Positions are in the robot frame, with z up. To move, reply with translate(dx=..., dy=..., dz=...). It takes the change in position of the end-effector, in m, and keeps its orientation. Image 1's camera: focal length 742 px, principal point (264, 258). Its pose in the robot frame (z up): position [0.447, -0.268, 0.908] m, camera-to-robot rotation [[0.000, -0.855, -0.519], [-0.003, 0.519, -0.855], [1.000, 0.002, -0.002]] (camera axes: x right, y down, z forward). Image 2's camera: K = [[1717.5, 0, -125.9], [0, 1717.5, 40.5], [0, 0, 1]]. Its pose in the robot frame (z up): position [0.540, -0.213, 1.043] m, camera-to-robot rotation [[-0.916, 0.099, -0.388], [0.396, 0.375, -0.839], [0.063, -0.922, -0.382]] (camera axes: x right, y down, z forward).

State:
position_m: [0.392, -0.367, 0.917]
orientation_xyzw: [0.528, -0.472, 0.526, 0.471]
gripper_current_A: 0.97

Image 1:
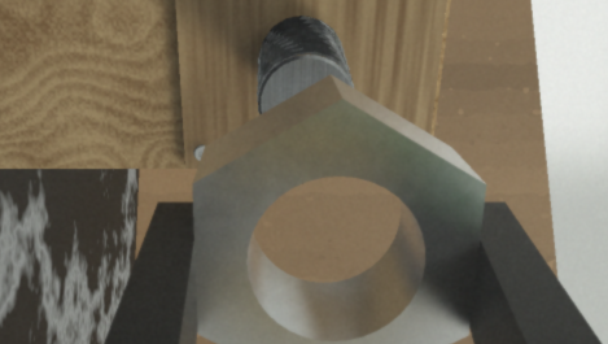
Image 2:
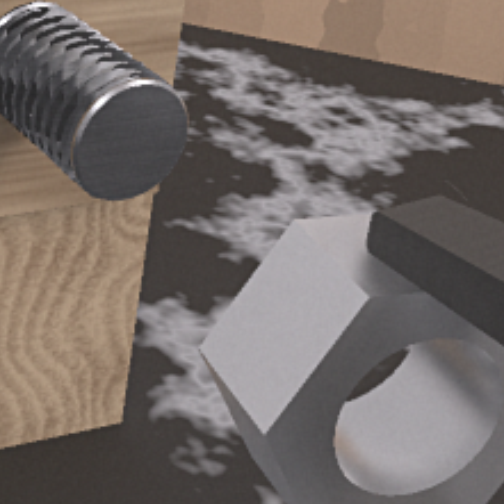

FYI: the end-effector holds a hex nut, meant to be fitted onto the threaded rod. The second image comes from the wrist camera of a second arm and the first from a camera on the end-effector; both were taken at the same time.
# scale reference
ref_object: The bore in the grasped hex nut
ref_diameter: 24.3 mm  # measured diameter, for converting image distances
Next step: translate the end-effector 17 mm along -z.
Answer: translate(dx=0.000, dy=0.000, dz=-0.017)
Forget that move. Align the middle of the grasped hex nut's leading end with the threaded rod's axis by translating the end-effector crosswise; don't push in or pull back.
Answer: translate(dx=-0.004, dy=0.000, dz=0.000)
